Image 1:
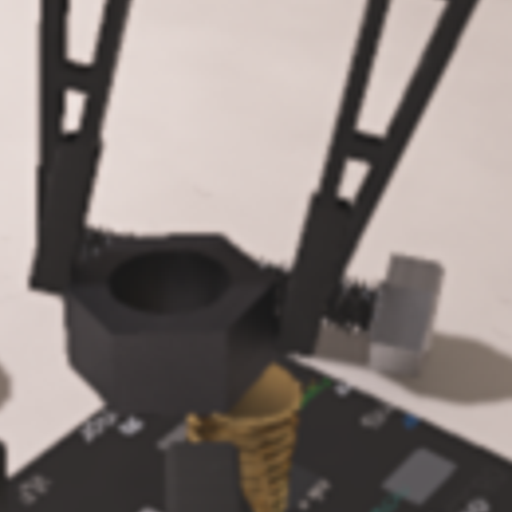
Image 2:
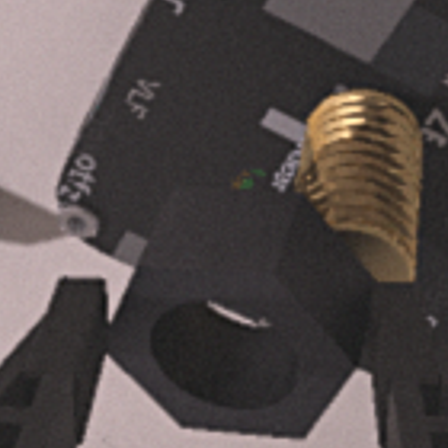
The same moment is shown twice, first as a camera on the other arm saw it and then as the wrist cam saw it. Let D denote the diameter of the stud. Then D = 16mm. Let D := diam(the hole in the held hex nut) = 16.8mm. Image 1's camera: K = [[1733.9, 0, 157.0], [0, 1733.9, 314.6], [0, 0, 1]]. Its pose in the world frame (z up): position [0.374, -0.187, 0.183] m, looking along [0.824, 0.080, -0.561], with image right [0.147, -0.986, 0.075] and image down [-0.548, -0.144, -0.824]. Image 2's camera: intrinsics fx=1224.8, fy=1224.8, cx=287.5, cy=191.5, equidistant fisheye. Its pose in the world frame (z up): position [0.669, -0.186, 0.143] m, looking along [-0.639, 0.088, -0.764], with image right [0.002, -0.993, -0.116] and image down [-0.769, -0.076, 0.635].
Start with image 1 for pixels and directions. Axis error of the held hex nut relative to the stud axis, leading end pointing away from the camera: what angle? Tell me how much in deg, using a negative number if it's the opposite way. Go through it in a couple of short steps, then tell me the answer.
Leading end at (172,363)
10 mm back along its center line: (169,303)
If it were straight, that would be at (177,304)
The difference has a component of 0.5 px away from the camera
At about 4.05 px/mm, that's 0.5 / 4.05 = 0.1 mm
Its rear end leans asin(0.1 / 10) = 1° that way, so its leading end points towards the camera
Final answer: -1
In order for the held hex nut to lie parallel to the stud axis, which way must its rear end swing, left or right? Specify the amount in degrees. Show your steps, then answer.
Leading end at (172,363)
10 mm back along its center line: (169,303)
If it were straight, that would be at (177,304)
The difference has a component of 8.1 px left
At about 7.29 px/mm, that's 8.1 / 7.29 = 1.1 mm
Its rear end leans asin(1.1 / 10) = 6° that way, so its leading end points right
Final answer: right, 6°
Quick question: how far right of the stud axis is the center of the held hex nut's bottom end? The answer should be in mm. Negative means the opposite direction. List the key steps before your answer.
Leading end at (172,363), stud at (246,387)
Gap along the axis ≈ 1.7 mm
Pushed straight on, it lands at (171,373)
Its miss has a component of 76.2 px left
Scale that way ≈ 7.13 px/mm
Offset = 76.2 / 7.13 = 10.7 mm
Final answer: -10.7
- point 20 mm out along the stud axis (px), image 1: (261,267)
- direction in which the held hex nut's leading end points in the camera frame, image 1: [0.04, 0.84, 0.54]
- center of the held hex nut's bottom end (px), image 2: (254,274)
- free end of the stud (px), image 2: (347,275)
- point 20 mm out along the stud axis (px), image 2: (332,405)
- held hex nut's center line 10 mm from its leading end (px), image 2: (232,334)
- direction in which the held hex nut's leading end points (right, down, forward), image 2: [0.23, -0.62, 0.75]
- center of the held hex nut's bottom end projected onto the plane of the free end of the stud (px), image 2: (256,264)
